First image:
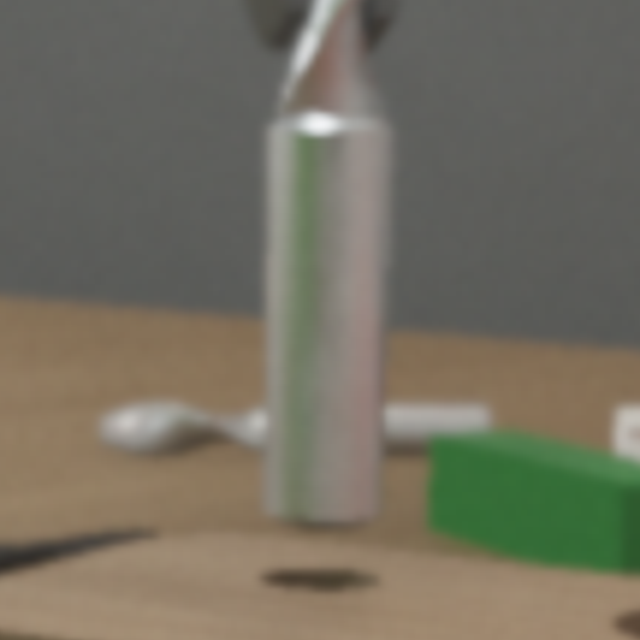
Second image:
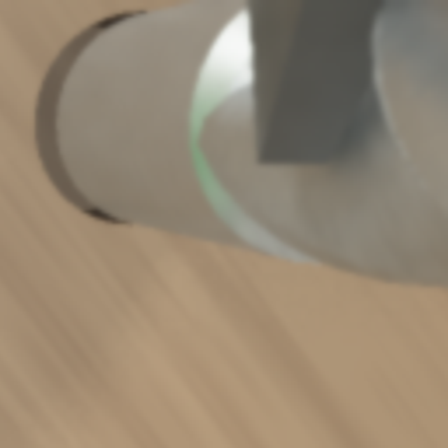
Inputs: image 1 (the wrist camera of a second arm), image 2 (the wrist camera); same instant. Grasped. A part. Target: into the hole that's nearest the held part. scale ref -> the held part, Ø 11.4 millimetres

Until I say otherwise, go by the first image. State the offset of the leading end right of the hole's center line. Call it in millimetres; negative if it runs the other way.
0
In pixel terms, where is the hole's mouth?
(320, 579)
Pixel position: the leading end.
(322, 522)
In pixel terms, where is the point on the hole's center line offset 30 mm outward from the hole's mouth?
(328, 263)
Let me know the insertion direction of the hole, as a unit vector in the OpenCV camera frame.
[-0.03, 0.98, 0.17]
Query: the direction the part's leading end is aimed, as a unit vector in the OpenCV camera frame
[-0.03, 0.98, 0.17]
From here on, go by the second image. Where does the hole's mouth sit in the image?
(136, 119)
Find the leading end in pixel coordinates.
(155, 119)
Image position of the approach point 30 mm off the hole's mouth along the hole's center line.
(257, 119)
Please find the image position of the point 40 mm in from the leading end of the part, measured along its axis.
(352, 120)
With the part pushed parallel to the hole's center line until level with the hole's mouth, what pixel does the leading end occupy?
(136, 119)
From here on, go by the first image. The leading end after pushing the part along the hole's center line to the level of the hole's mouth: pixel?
(321, 579)
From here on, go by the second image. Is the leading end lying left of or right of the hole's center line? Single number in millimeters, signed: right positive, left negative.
0
